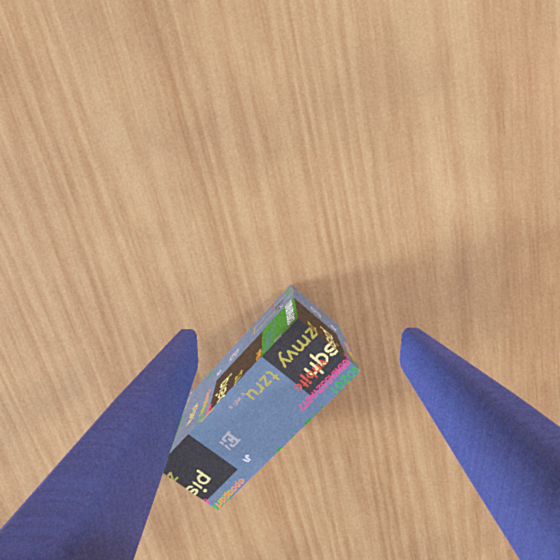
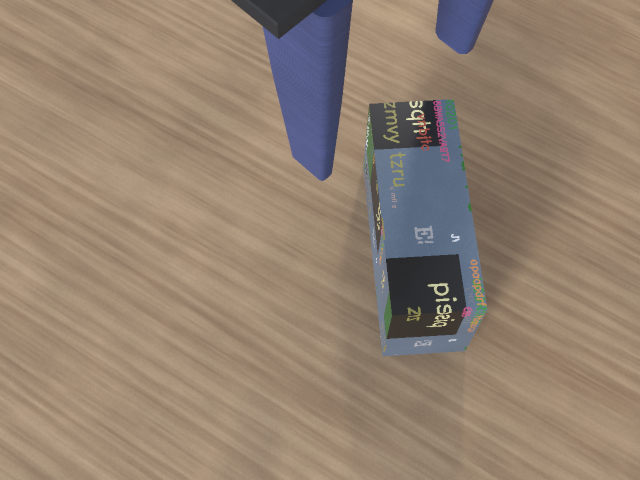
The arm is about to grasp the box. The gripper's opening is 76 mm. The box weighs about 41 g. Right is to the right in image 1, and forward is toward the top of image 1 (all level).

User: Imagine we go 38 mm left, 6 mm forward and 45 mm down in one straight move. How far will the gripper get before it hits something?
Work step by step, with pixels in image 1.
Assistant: Path of the gripper's tip: [299, 348] to [214, 297]
Height above the table: 61 mm to 16 mm
After 37 mm, a finger hits the box at [335, 350].
Answer: About 37 mm
